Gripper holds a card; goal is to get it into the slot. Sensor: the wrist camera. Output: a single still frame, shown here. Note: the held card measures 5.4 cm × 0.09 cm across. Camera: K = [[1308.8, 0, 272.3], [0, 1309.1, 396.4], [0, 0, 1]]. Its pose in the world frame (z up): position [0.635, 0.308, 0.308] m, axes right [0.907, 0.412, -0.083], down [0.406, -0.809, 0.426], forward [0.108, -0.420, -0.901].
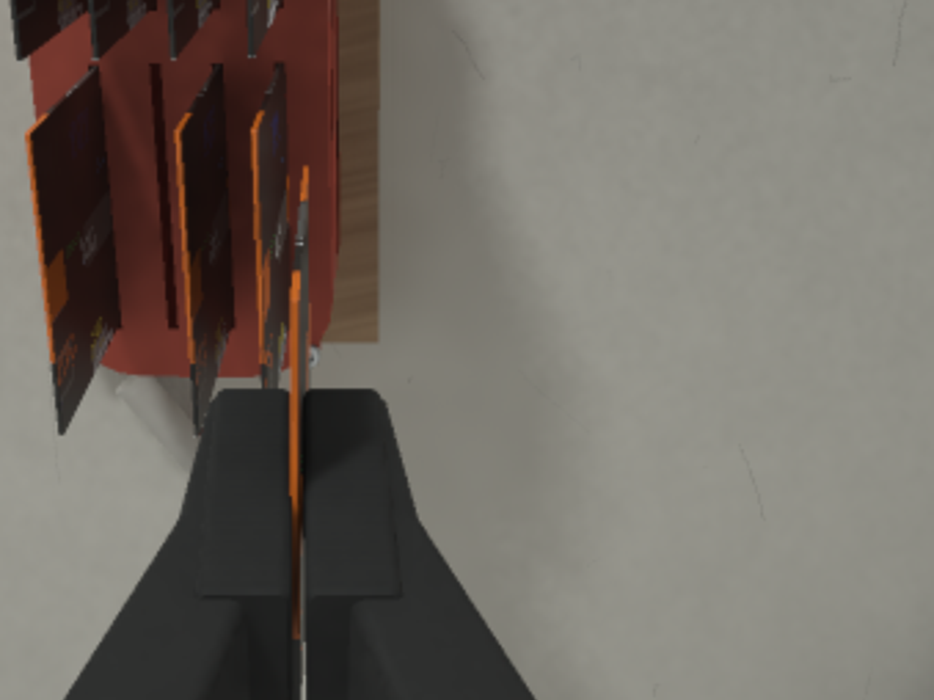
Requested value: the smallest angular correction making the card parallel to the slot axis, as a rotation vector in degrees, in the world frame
[7, 0, 0]
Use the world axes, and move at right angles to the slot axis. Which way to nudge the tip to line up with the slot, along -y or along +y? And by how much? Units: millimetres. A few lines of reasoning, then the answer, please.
Move right ≈ -32.3 mm, along [0.99, 0.10, 0.00]
Move farther from the camera ≈ 2.9 mm, along [0.10, -0.99, 0.00]
y: -32.3 × 0.1 + 2.9 × -0.99 = -6.1 mm
So: 6.1 mm -y
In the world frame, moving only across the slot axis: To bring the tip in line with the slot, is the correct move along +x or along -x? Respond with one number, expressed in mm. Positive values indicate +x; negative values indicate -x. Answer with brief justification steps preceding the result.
Move right ≈ -32.3 mm, along [0.99, 0.10, 0.00]
Move farther from the camera ≈ 2.9 mm, along [0.10, -0.99, 0.00]
x: -32.3 × 0.99 + 2.9 × 0.1 = -31.7 mm
So: -31.7
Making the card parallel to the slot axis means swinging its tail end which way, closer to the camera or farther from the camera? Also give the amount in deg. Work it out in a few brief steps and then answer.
If it were straight, the card would be seen about 22° from end-on
It's seen about 16° from end-on
Its tail end leans 22 - 16 = 6° closer to the camera, so its tip points farther from the camera
So: 6 degrees farther
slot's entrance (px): (164,202)
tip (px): (306,323)
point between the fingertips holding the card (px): (297,448)
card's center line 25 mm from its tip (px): (304,367)
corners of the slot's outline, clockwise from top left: (149,64), (160,64), (178,328), (167,328)
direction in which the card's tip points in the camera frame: [0.04, -0.33, 0.94]
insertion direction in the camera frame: [0.08, -0.43, 0.90]
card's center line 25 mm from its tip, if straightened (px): (297,383)
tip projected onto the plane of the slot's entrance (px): (319,241)
